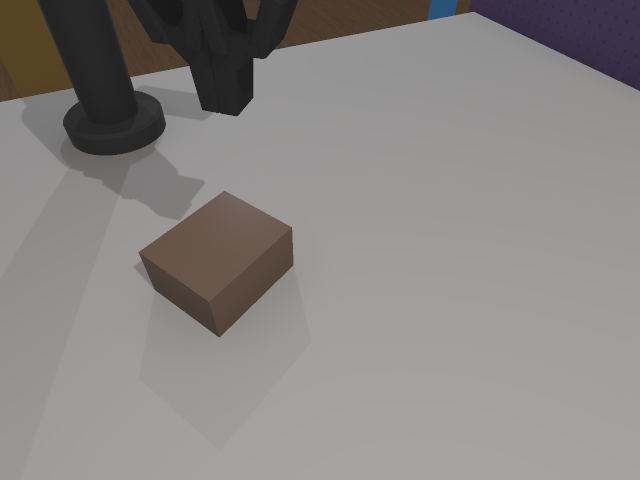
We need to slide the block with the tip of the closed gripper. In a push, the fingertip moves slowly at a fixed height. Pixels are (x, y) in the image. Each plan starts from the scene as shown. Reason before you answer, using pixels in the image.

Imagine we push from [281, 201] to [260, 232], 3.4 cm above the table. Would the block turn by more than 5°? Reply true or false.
Center of mass: [222, 259]
Looking along the push, its line passes 2.0 cm left of the center of mass.
Pushing on the left turns it clockwise.
Answer: true

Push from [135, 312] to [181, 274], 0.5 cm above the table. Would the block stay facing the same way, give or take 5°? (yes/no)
Center of mass: [222, 259]
Looking along the push, its line passes 2.2 cm left of the center of mass.
Pushing on the left turns it clockwise.
Answer: no

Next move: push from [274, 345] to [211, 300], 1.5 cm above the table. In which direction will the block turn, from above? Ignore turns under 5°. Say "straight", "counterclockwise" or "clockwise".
Center of mass: [222, 259]
Looking along the push, its line passes 2.6 cm left of the center of mass.
Pushing on the left turns it clockwise.
Answer: clockwise

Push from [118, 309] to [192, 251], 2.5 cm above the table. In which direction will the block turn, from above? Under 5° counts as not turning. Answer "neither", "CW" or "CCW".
Center of mass: [222, 259]
Looking along the push, its line passes 1.6 cm left of the center of mass.
Pushing on the left turns it clockwise.
Answer: CW

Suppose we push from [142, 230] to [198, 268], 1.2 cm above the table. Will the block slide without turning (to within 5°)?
Center of mass: [222, 259]
Looking along the push, its line passes 1.2 cm right of the center of mass.
Pushing on the right turns it counterclockwise.
Answer: No

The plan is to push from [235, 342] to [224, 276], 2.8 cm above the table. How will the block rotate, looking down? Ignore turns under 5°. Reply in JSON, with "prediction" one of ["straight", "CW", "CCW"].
Center of mass: [222, 259]
The line of the push goes through the center of mass.
The fingertip meets that side 38° from head-on, so it slides along it, and the force ends up left of the center of mass.
That turns it clockwise.
Answer: {"prediction": "CW"}
